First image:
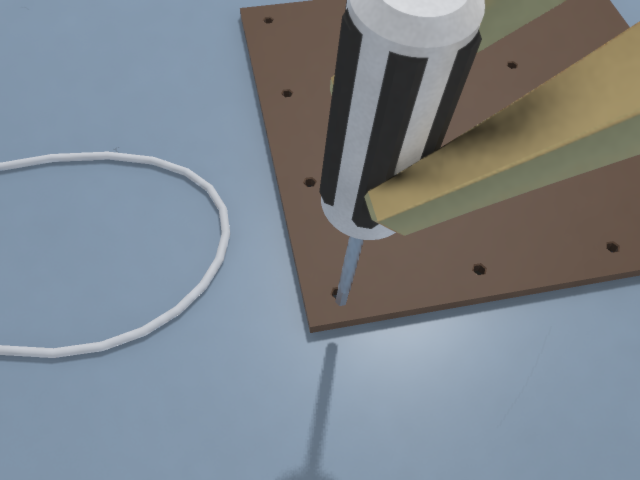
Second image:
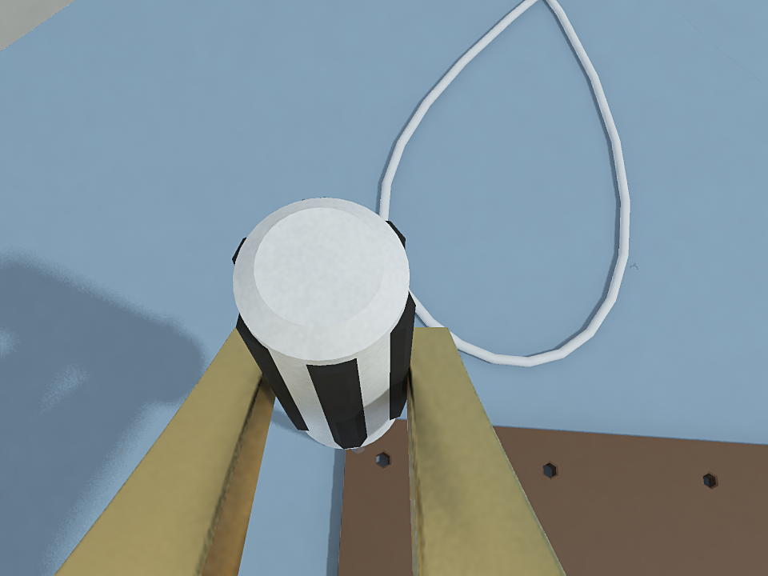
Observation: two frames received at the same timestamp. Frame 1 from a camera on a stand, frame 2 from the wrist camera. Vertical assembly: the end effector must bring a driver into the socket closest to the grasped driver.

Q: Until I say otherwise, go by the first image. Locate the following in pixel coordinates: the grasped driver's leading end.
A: (341, 301)
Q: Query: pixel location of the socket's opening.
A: (338, 293)
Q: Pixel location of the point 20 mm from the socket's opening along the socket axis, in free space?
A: (341, 259)
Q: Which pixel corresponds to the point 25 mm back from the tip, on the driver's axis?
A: (350, 264)
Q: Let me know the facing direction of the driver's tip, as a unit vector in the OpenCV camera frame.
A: [-0.07, 0.48, 0.88]
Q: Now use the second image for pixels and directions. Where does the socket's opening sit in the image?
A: (383, 459)
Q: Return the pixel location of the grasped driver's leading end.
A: (358, 447)
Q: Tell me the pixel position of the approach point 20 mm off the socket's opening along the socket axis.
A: (392, 444)
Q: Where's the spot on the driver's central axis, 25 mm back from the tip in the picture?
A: (354, 428)
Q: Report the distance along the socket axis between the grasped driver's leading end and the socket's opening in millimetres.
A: 8 mm
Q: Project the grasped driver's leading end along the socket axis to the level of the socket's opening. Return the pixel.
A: (355, 453)
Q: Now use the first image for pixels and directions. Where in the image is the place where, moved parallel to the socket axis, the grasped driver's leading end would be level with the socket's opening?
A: (339, 314)
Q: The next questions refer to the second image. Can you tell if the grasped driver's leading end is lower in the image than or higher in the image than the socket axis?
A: Higher
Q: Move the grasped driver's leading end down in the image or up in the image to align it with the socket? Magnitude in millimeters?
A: 2 mm down
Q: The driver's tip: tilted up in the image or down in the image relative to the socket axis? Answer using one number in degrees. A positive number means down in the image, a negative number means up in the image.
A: -1.2
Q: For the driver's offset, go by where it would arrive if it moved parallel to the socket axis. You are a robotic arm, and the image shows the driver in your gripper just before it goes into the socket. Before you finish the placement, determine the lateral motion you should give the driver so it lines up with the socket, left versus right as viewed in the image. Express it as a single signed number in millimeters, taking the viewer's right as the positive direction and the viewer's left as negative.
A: +8 mm
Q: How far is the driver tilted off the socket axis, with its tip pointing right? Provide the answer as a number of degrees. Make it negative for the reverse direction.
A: 6.9
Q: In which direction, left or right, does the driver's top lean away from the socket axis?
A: Left
